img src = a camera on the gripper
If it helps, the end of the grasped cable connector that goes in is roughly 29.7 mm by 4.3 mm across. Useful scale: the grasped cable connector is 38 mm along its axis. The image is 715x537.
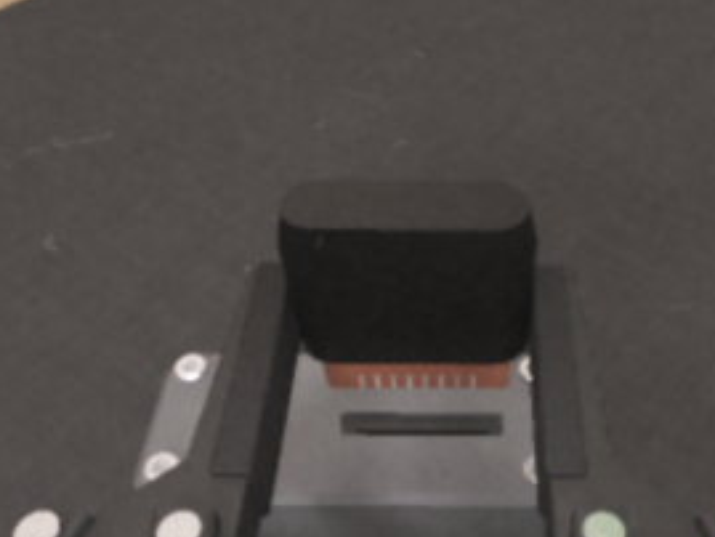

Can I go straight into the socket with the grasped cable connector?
Yes. It's lined up and straight, so guide it straight in.
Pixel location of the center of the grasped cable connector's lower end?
(418, 378)
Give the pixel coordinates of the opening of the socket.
(421, 424)
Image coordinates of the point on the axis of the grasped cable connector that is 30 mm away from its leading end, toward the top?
(408, 248)
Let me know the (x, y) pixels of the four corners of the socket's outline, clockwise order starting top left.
(338, 412), (505, 413), (506, 435), (335, 435)
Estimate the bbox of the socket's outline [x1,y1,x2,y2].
[335, 412, 506, 435]
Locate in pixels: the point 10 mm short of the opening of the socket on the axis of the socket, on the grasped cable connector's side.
(419, 391)
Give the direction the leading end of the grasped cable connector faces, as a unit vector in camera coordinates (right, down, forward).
[-0.02, 0.63, 0.78]
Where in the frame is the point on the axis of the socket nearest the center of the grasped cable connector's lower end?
(418, 378)
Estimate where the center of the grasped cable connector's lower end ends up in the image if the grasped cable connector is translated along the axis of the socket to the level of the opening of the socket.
(422, 424)
